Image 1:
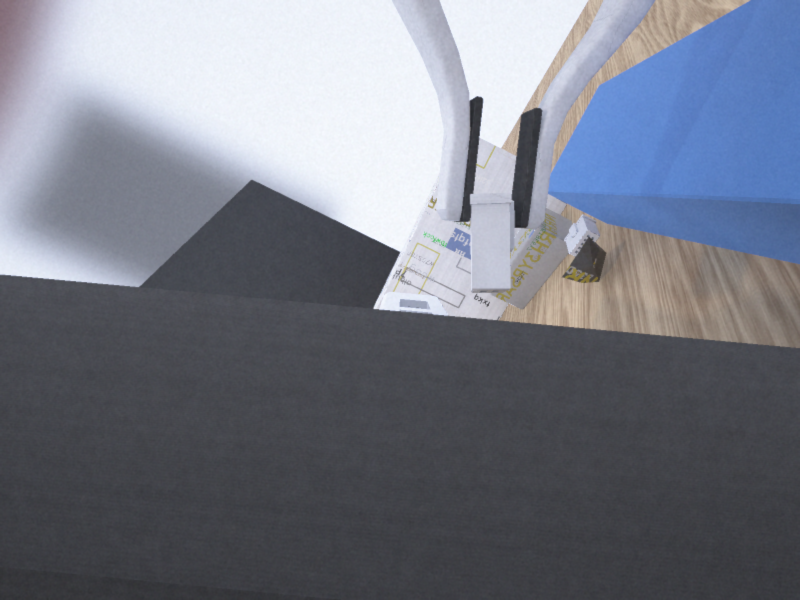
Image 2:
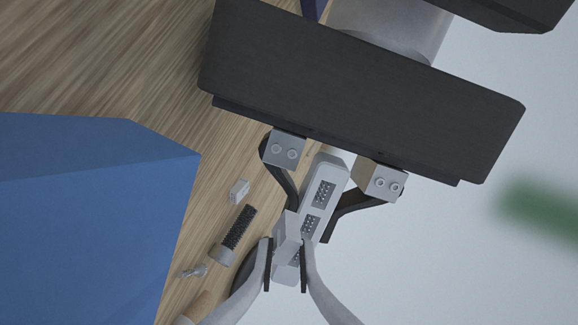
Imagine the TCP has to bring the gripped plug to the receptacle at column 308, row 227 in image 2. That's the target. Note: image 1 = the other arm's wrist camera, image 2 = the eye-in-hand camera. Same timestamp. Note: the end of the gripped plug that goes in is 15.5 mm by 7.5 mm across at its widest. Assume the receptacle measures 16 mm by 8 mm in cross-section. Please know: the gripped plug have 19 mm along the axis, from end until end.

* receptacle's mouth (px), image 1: (416, 316)
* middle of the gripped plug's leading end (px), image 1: (489, 291)
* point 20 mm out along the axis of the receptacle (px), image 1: (425, 227)
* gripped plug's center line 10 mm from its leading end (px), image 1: (488, 245)
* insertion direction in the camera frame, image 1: [-0.09, 0.99, 0.12]
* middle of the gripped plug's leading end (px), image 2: (284, 221)
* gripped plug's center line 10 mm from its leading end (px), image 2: (285, 236)
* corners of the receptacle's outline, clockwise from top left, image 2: (307, 213), (321, 217), (310, 240), (296, 236)
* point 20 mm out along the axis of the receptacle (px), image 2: (311, 253)
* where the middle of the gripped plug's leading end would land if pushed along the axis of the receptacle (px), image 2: (285, 213)
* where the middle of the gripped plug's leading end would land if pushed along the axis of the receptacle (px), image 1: (485, 325)

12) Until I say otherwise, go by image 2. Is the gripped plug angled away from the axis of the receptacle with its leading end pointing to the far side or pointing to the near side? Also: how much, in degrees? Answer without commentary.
near side, 10°

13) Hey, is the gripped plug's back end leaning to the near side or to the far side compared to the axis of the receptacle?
far side

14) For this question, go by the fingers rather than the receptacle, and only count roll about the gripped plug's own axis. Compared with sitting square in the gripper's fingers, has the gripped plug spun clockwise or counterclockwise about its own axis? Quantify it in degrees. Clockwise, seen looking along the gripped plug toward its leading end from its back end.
clockwise, 25°

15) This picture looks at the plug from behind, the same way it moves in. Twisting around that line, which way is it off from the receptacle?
Clockwise.

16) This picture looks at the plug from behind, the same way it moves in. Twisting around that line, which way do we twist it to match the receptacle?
Counterclockwise.

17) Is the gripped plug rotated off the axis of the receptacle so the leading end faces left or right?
left

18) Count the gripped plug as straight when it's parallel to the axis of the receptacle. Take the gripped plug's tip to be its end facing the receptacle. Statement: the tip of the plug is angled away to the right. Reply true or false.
false

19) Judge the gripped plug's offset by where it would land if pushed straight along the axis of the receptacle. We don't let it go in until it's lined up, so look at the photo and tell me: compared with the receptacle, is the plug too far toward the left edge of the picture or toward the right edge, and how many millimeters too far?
Toward the left edge, 12 mm

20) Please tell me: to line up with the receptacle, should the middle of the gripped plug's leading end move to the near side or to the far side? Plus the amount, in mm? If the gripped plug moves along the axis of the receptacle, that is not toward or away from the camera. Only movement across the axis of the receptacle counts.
far side, 9 mm

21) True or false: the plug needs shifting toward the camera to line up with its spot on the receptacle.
False

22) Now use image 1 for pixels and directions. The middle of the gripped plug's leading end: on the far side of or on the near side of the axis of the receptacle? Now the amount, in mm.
near side, 2 mm

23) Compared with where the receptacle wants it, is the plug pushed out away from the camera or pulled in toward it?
Pulled in

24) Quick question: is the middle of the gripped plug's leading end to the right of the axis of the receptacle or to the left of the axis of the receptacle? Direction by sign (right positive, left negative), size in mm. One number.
15

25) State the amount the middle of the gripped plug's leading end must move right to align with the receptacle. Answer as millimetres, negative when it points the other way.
-15
